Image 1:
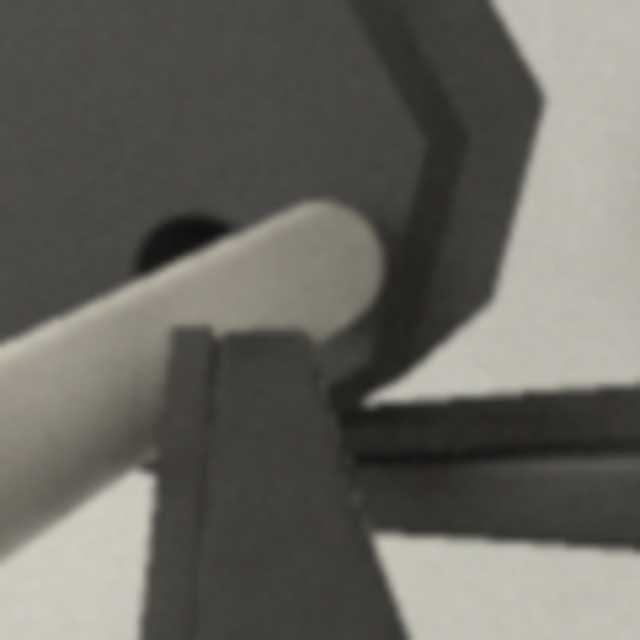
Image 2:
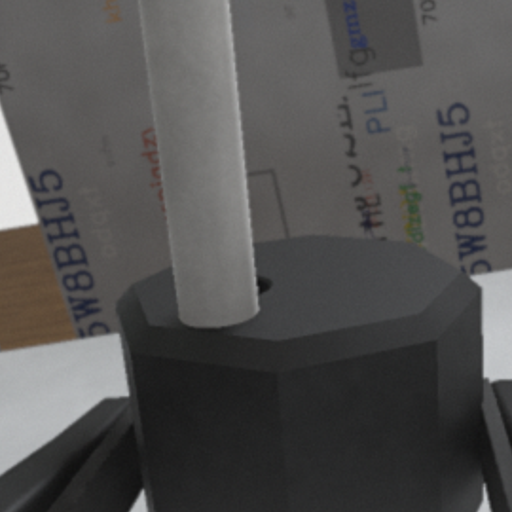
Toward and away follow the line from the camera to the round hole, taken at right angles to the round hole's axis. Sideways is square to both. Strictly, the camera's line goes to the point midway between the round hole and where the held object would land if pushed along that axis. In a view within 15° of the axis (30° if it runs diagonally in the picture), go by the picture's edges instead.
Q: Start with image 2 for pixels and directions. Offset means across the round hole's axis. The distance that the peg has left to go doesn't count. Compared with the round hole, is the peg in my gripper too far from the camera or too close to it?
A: It's too close to the camera.
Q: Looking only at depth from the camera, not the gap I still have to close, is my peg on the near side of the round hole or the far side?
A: It's on the near side.
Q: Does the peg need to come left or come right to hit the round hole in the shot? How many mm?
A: Right, 1.6 mm
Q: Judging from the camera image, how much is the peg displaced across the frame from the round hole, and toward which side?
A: 1.6 mm toward the left
